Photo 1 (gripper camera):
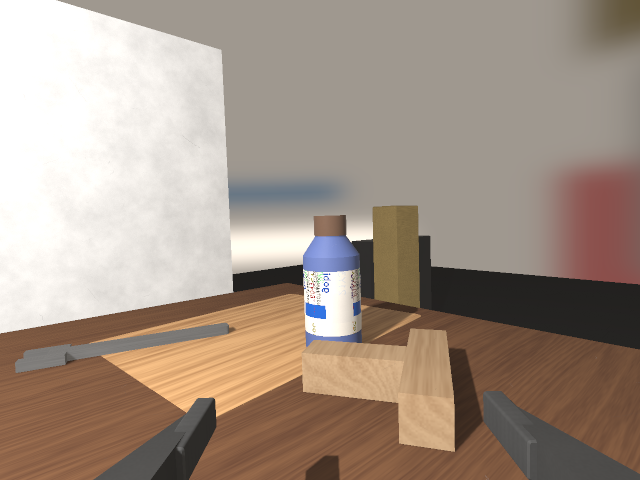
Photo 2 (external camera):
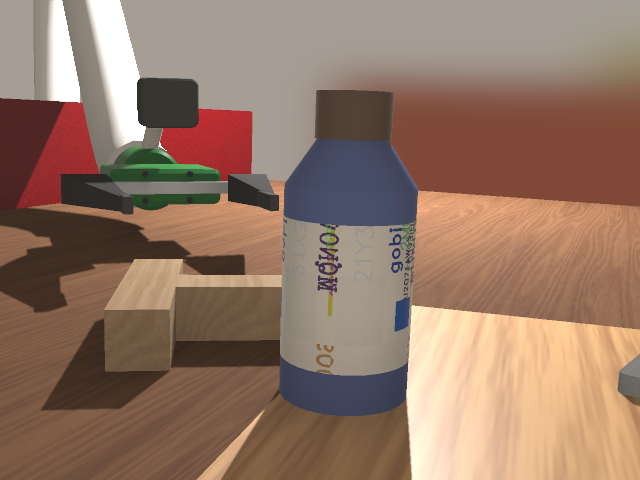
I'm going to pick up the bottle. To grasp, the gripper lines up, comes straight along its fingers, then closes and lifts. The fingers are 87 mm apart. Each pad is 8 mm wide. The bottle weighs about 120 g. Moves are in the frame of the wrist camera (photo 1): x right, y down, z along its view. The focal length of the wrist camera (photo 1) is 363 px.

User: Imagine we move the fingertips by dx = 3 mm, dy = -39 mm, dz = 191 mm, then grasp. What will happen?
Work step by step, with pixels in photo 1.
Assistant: Open fingertips: (284, 261) and (386, 257)
Their height above the table: 75 mm
Way in: clear.
The fingers overlap it by 20 mm from their tips.
Width at the pads: 47 mm
Once gripped, the pads press on it about 15° from head-on.
Weight: about 120 g
Center of mass: (332, 289)
The pads can hold that.
Answer: It's held firmly, and lifts cleanly.
